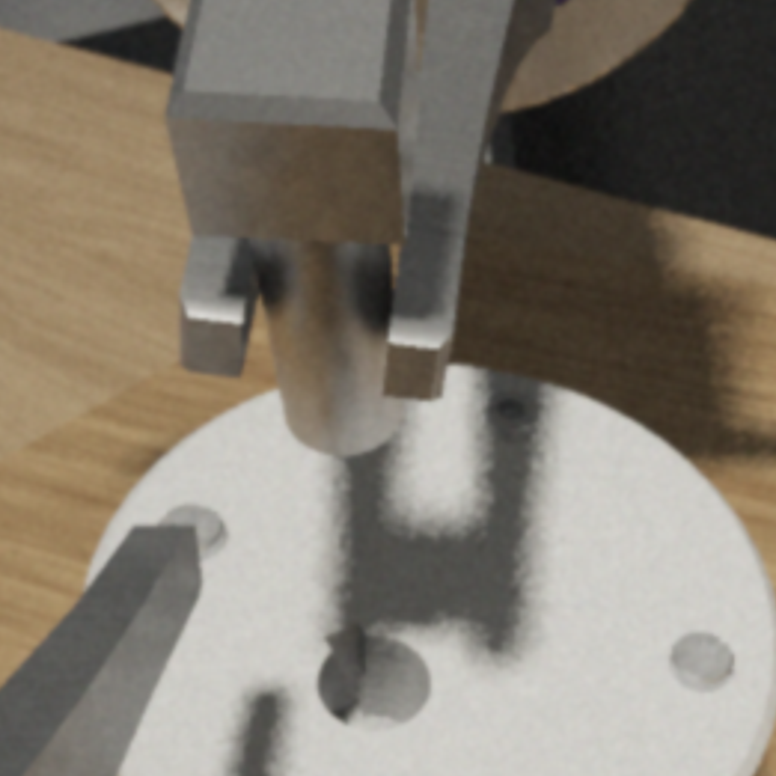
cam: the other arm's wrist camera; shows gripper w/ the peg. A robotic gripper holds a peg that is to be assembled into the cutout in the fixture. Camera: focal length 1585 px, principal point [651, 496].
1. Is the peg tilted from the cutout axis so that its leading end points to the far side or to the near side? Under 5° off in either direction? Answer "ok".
Far side
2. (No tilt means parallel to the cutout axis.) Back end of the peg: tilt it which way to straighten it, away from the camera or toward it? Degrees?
Away from the camera, 8°
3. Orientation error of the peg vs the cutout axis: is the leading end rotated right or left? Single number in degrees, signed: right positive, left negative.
5
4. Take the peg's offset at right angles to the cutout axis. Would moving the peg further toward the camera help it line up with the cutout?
Yes
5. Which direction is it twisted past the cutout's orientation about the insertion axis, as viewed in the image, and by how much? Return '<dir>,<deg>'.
clockwise,33
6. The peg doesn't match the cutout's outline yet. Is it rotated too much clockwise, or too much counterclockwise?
It's rotated too much clockwise.
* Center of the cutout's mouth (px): [374, 682]
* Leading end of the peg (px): [343, 406]
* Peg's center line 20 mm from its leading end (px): [317, 213]
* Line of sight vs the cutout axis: 34°
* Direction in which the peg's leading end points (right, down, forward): [-0.08, 0.54, 0.84]
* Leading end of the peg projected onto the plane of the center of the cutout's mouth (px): [336, 657]
